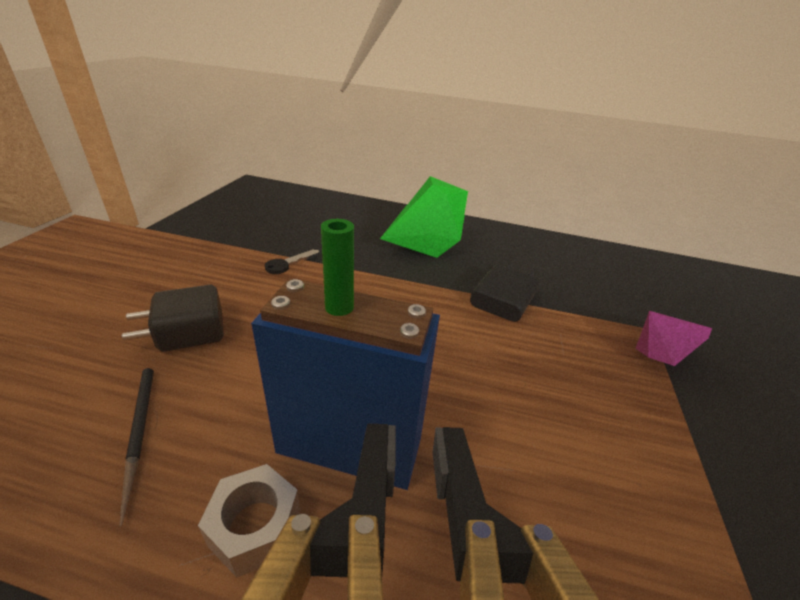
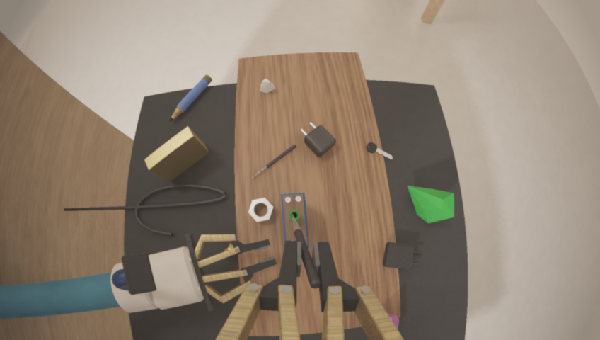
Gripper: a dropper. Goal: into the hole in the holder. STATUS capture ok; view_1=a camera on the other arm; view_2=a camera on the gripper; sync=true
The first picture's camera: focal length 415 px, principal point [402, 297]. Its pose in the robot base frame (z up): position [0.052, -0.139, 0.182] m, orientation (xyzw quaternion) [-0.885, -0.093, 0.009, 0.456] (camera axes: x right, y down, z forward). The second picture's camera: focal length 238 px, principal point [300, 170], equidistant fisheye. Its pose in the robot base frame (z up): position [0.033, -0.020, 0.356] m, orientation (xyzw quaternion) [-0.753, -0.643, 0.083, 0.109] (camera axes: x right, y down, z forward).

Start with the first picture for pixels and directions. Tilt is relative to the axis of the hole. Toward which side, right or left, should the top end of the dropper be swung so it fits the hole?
left
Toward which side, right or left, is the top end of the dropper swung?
right
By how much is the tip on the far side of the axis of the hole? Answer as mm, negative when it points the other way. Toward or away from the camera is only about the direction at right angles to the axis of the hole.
-3
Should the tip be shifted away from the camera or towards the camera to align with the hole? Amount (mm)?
away, 3 mm
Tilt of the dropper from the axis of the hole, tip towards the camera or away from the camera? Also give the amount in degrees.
away, 5°
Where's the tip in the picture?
[341, 91]
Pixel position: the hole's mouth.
[337, 225]
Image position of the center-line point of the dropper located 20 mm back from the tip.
[382, 16]
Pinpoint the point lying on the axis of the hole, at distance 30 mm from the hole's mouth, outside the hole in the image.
[335, 131]
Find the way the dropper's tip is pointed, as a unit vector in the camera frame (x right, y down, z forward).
[-0.56, 0.66, 0.50]
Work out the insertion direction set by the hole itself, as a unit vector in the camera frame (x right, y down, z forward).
[-0.07, 0.81, 0.58]
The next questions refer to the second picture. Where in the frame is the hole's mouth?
[294, 215]
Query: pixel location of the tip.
[292, 214]
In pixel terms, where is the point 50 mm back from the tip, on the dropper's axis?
[302, 246]
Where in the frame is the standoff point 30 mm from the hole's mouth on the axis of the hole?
[293, 212]
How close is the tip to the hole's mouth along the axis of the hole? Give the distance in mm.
41 mm
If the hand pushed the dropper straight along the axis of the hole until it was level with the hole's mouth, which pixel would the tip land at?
[292, 218]
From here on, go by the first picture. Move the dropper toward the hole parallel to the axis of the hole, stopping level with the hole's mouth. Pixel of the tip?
[343, 229]
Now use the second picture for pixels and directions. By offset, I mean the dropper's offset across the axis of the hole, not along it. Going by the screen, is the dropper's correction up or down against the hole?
The correction is up on the screen.
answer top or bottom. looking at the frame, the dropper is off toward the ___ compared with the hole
bottom
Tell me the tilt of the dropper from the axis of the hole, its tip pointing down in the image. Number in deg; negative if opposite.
-29
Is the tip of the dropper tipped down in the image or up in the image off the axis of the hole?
up
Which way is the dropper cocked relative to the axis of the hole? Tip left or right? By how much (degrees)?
left, 9°
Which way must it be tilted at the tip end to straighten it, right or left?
right
